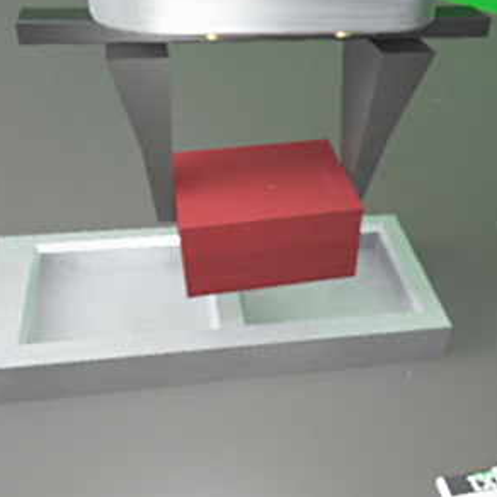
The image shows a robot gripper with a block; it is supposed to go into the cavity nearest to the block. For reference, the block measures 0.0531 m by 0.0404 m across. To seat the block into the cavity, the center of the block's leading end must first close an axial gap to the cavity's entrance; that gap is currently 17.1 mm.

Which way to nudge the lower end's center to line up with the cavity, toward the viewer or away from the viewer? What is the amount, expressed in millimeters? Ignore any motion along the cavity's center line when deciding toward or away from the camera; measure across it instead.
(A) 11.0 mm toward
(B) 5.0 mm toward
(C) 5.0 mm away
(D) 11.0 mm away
D
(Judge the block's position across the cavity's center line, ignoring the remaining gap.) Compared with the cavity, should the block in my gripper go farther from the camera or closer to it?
It should go farther from the camera.
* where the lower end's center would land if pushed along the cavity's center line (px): x=259, y=284
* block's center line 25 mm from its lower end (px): x=261, y=184
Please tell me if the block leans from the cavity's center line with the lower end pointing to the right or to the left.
right
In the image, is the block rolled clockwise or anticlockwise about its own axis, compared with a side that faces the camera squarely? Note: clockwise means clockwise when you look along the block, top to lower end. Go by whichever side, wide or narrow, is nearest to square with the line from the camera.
anticlockwise
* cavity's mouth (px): x=320, y=269
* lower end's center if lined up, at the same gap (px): x=325, y=232
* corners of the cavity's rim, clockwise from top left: x=233, y=236, x=379, y=227, x=416, y=306, x=249, y=321
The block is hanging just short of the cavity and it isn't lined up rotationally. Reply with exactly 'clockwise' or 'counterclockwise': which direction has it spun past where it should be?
counterclockwise
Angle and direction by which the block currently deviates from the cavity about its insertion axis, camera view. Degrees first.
2° counterclockwise
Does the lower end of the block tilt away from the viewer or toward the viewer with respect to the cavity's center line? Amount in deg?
away, 1°
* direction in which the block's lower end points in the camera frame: [-0.03, 0.79, 0.61]
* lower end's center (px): x=261, y=246
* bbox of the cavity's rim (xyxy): [233, 227, 416, 321]
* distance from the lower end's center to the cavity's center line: 23.8 mm
